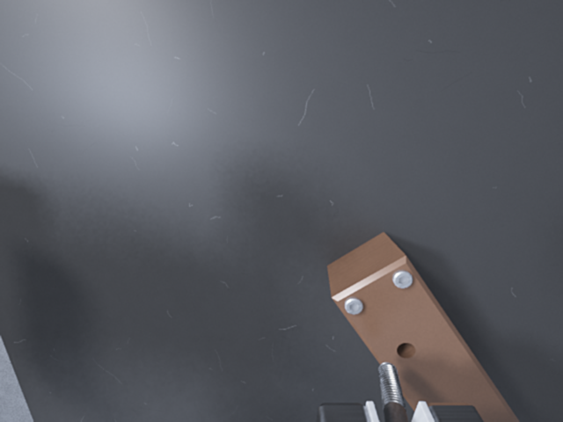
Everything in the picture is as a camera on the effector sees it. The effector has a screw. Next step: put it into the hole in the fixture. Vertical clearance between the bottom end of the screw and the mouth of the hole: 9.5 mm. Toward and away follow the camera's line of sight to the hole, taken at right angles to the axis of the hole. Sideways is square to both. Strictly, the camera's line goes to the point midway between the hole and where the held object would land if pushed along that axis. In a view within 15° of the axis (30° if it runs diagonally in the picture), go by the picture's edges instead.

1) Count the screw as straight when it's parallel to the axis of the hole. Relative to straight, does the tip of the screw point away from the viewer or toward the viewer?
away
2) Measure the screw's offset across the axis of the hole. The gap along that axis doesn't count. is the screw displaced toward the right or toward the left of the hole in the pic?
toward the left
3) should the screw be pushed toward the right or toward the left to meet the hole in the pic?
toward the right
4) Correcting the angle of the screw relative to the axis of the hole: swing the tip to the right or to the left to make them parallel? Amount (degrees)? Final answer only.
Left, 6°
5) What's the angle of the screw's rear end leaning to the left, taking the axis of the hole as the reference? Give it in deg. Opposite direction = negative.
6
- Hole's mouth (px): (406, 350)
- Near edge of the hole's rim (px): (403, 343)
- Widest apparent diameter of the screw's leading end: 20 px
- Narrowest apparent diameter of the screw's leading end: 16 px
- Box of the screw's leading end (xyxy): [378, 362, 397, 378]
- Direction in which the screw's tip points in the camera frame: [0.29, -0.08, 0.95]
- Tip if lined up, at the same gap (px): (416, 371)
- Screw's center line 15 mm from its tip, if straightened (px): (403, 414)
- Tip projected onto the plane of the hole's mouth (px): (380, 349)
